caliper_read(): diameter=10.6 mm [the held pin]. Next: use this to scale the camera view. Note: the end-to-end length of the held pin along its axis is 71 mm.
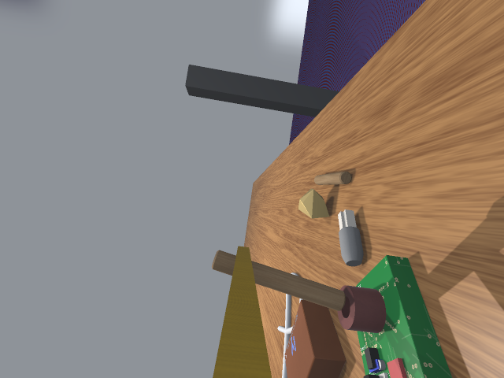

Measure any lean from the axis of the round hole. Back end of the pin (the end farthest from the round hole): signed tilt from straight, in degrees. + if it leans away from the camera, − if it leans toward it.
2°
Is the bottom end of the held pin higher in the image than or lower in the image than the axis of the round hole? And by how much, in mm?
2.4 mm higher
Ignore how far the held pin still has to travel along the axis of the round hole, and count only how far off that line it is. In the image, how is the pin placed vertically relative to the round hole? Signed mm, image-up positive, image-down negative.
+2.4 mm
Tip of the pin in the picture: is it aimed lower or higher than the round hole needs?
lower
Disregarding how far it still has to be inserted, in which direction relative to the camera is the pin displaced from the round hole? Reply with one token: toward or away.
away
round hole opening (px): (345, 306)
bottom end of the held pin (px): (342, 301)
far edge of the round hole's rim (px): (341, 306)
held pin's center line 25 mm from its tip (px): (297, 286)
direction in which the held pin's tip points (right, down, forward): [0.95, 0.31, -0.03]
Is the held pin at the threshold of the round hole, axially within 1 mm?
yes
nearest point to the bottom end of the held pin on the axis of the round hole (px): (343, 306)
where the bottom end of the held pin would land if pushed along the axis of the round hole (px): (343, 301)
